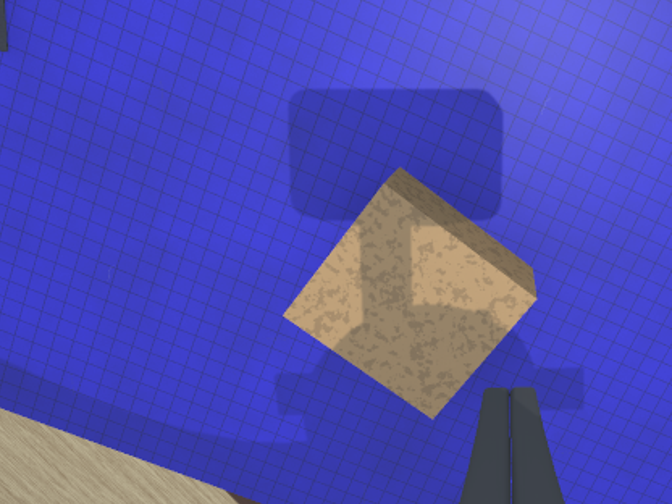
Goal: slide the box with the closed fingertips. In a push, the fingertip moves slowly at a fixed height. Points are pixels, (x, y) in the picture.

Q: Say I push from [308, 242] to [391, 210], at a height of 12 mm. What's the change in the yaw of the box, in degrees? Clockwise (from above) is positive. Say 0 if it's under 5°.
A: 21
